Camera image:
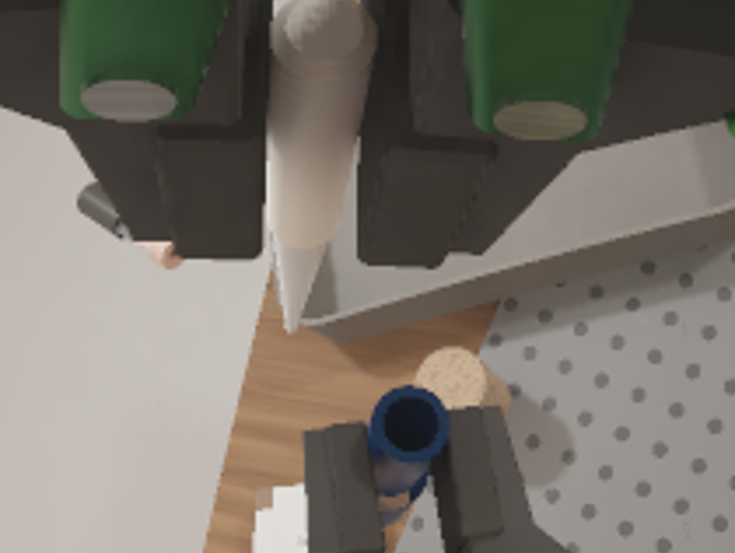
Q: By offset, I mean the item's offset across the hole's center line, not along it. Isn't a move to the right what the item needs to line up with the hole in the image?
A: Yes
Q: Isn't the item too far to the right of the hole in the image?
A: No
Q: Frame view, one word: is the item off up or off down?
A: up
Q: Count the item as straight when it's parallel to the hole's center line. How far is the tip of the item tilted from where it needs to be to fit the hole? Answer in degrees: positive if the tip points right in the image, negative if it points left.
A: -2°
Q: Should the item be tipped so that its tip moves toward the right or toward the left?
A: Its tip should move toward the right.
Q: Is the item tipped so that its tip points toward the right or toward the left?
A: Its tip points toward the left.
